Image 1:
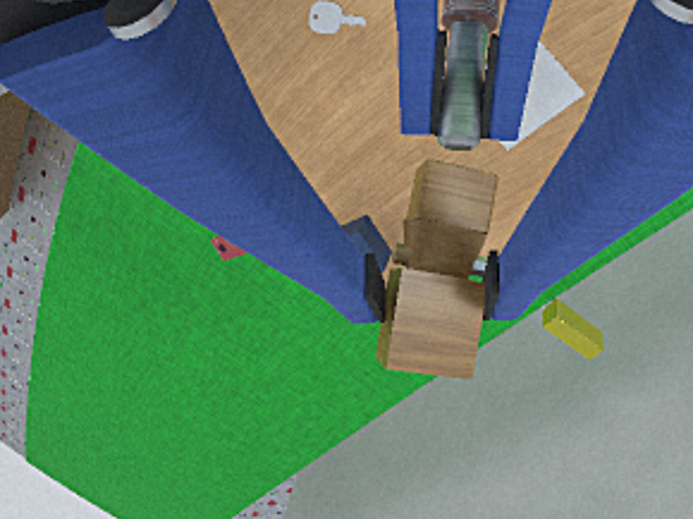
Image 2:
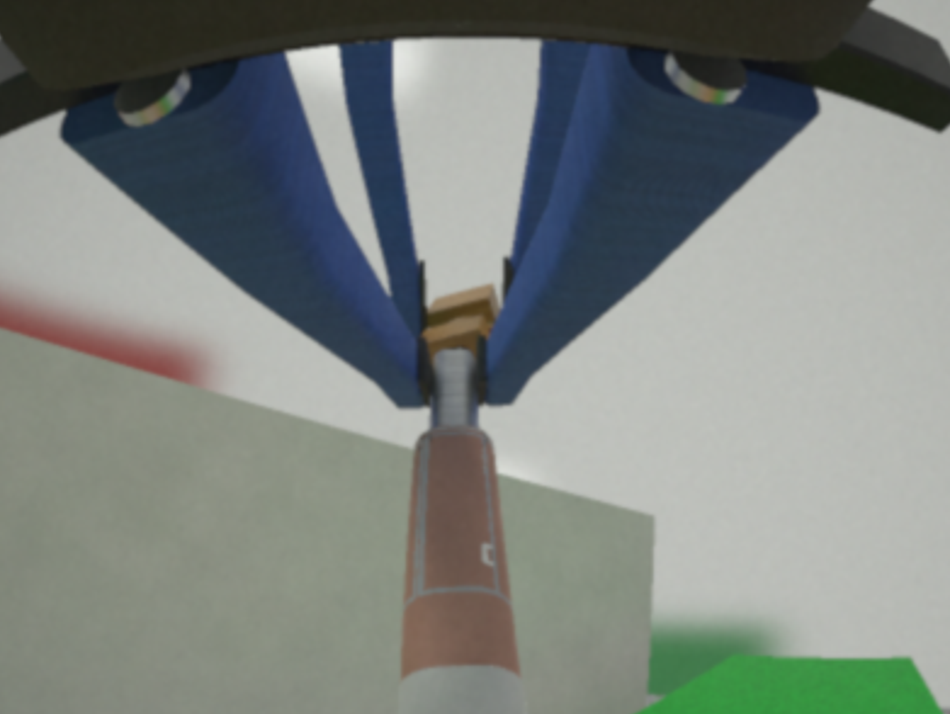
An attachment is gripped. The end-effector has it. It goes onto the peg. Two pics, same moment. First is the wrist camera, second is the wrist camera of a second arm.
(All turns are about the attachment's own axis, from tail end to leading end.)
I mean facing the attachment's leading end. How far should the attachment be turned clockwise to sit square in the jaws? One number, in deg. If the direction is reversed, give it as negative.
14
